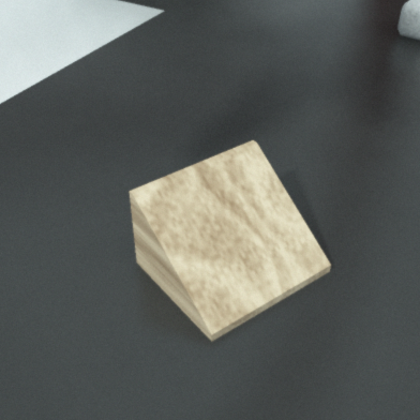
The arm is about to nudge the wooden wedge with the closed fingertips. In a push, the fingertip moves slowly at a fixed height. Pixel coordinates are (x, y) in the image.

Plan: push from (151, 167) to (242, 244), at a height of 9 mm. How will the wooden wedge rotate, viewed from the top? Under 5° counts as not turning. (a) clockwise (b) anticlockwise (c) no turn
a
